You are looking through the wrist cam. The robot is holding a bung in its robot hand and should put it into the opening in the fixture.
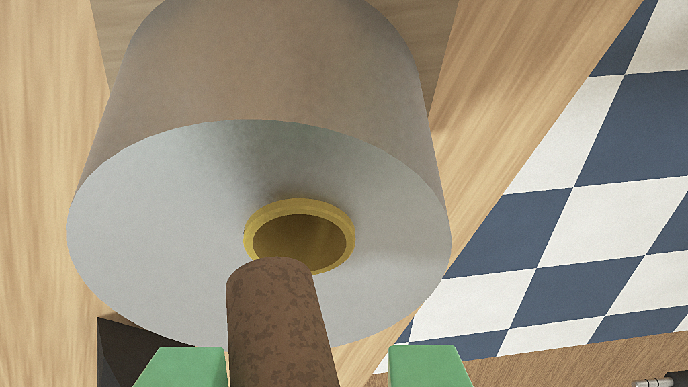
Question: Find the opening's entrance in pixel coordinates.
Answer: [299, 244]
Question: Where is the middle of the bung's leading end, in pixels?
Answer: [269, 284]
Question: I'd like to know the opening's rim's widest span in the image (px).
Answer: 93
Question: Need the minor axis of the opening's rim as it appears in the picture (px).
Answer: 58
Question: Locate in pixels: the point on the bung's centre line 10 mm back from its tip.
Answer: [276, 332]
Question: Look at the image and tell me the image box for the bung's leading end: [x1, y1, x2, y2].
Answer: [225, 256, 311, 309]
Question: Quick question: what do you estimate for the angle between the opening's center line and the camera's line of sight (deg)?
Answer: 52
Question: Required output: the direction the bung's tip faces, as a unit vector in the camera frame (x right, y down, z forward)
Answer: [-0.20, -0.70, 0.68]
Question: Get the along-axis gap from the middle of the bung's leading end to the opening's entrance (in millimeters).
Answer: 8.8
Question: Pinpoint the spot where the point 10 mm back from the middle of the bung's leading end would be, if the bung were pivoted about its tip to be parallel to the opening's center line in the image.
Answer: [266, 334]
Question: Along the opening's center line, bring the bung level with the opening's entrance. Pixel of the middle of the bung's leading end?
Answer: [271, 244]
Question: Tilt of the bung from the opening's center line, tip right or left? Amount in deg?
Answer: 9° left
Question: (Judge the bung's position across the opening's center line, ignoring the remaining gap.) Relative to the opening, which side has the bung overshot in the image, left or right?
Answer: Left
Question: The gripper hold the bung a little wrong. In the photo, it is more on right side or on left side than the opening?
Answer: Left side
